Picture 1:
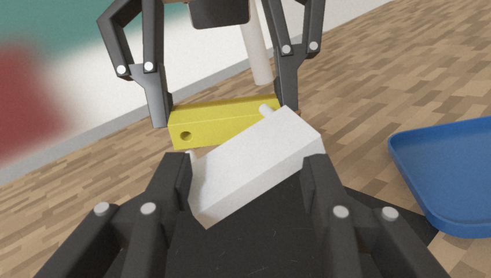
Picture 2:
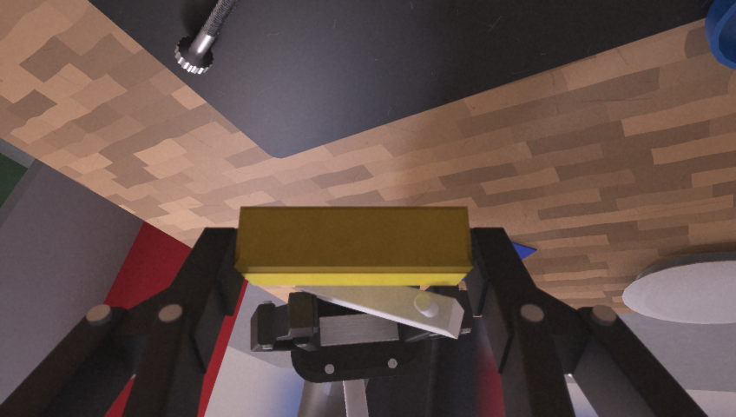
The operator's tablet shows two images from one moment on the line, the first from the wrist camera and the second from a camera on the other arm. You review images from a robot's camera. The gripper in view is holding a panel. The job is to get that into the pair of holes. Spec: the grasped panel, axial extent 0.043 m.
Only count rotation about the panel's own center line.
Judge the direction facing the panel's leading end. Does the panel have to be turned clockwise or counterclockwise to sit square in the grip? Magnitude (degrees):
Counterclockwise, 23.2°
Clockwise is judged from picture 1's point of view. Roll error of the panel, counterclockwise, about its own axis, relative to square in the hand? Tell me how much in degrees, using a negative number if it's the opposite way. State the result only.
23.2
